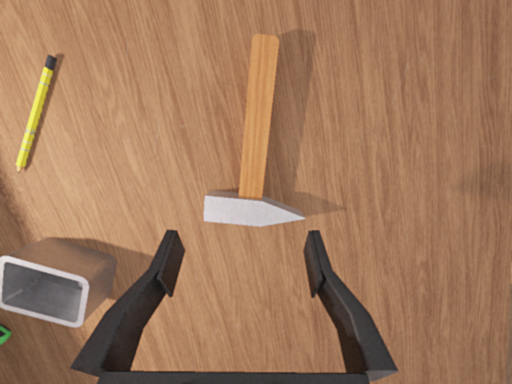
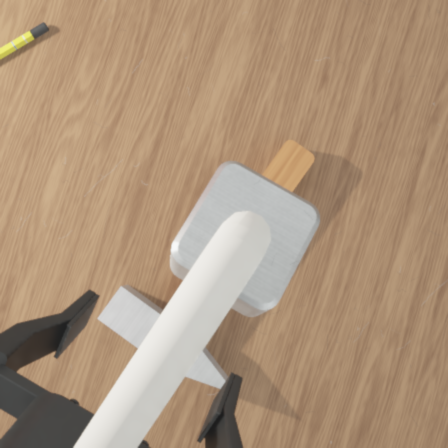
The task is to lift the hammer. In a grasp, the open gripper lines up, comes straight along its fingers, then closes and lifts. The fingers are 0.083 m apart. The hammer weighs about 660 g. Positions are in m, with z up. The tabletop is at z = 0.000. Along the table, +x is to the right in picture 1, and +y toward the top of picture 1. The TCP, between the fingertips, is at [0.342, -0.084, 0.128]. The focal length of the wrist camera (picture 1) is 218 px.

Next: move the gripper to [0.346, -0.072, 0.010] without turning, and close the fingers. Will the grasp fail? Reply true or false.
true

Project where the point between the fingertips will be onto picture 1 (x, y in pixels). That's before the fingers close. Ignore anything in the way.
[253, 187]

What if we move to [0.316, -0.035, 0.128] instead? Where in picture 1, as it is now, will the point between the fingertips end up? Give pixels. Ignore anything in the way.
[201, 168]

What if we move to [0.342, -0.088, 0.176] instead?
[237, 296]

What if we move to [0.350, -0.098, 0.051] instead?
[256, 220]

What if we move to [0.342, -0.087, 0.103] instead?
[245, 231]

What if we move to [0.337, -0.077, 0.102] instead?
[239, 219]

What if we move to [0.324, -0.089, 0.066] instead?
[228, 217]

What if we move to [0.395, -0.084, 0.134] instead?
[325, 245]

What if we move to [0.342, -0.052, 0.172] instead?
[235, 219]
